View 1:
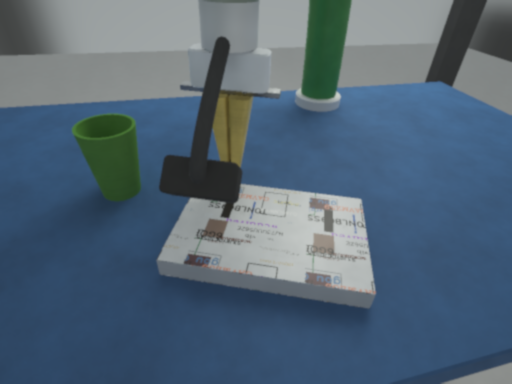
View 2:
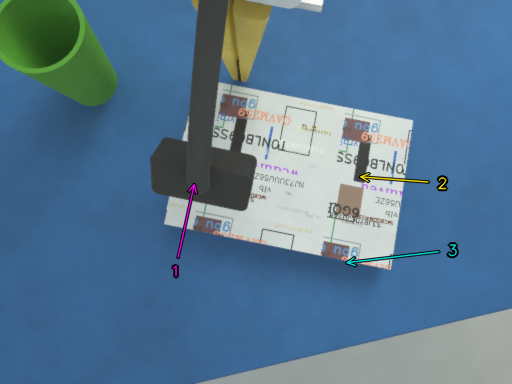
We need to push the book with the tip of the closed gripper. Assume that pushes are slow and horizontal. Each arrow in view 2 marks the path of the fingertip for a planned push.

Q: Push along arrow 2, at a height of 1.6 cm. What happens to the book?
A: It slides along with almost no turn.
